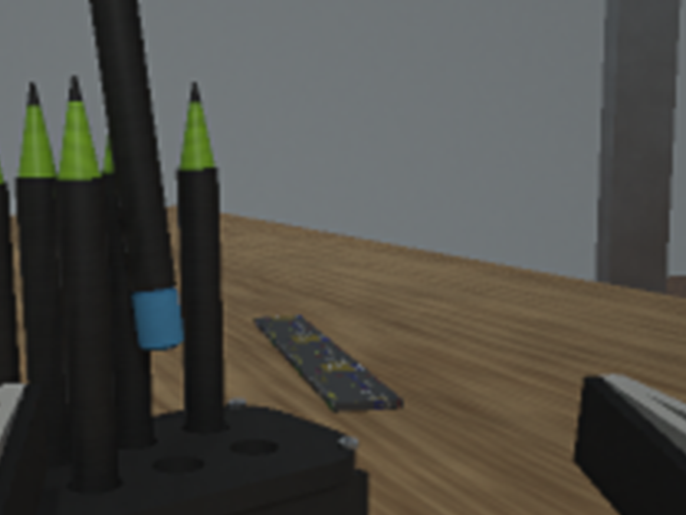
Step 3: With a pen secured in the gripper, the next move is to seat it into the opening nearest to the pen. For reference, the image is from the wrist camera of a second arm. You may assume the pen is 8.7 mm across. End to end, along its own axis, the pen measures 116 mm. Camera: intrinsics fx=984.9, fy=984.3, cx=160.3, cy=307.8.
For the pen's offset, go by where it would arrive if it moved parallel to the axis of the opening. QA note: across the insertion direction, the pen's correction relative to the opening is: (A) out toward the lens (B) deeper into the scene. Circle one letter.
A
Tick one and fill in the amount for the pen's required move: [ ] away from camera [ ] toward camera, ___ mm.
Toward camera, 5 mm
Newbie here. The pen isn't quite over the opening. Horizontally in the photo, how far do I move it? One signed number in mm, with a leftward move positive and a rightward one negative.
-2 mm
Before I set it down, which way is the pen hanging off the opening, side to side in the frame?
Left
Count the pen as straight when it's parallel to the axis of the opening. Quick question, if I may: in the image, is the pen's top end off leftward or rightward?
It is off 6° leftward.
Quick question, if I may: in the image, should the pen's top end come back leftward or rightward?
It should come back 6° rightward.
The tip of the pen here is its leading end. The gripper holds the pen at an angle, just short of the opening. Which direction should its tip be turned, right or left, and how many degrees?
Left, 6 degrees
